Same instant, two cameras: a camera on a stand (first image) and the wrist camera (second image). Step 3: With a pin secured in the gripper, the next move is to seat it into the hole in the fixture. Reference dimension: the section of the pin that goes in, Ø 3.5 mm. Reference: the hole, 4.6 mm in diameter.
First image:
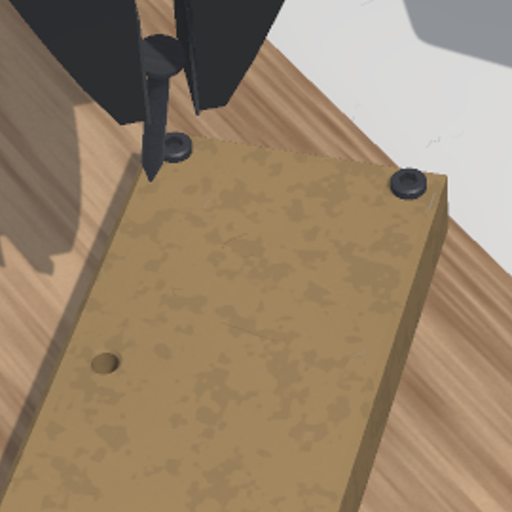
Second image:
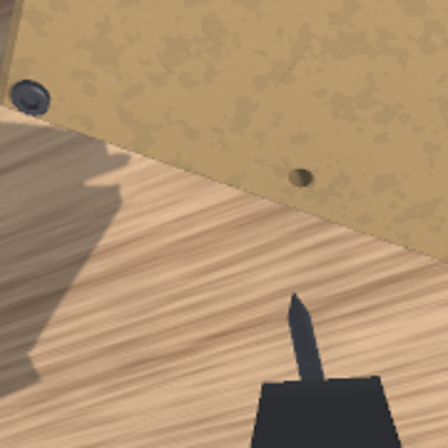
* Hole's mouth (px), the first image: x=104, y=360
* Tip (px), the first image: x=150, y=181
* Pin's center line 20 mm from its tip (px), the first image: x=156, y=102
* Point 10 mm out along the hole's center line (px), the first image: x=98, y=320
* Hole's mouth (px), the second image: x=300, y=180
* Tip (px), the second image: x=293, y=293
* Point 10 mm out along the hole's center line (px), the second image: x=299, y=216
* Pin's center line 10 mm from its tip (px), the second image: x=303, y=338
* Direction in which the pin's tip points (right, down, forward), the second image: [-0.19, -0.74, 0.65]
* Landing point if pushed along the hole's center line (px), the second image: x=296, y=132
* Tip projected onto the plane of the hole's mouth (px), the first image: x=170, y=347
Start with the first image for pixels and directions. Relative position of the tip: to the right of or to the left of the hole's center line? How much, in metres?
0.0109 m right
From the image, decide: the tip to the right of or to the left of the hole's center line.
Right
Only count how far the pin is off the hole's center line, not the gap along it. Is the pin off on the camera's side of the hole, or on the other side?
the other side
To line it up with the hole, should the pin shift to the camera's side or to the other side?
the camera's side
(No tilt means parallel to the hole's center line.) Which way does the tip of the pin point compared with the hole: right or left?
Left
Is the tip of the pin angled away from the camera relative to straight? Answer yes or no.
yes
